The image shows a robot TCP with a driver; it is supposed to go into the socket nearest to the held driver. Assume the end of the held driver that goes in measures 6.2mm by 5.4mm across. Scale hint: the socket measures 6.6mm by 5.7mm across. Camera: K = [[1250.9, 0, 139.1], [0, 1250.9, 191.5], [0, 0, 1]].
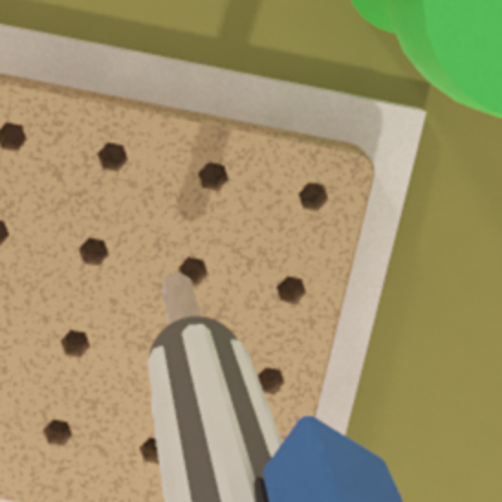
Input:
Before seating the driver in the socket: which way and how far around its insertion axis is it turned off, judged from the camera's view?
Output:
clockwise 21.5°
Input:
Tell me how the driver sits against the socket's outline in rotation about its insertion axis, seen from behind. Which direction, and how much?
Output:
Clockwise, 21.5 degrees
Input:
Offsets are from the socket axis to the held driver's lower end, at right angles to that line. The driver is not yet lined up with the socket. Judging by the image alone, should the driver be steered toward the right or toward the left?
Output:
Toward the right
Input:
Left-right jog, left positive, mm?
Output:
-4 mm
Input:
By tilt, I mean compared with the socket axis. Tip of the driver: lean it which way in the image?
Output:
Right
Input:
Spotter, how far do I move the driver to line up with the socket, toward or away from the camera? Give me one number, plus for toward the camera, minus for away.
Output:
-1 mm
